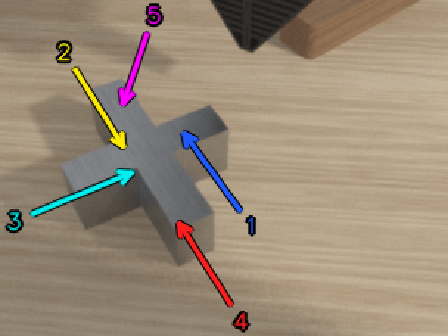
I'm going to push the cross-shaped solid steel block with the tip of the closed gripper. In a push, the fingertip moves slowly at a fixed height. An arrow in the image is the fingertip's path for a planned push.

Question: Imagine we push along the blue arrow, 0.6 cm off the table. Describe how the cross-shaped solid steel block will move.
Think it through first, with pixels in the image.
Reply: The push goes from [239, 210] to [184, 133].
In the image, it goes mostly up.
The center of mass is at [148, 166]. Projected to the push's height, it's at [149, 178].
The push's line passes right of the center of mass.
Pushing up, right of the center of mass, turns it counterclockwise.
Answer: It slides, and turns counterclockwise by about 45° (seen from above).
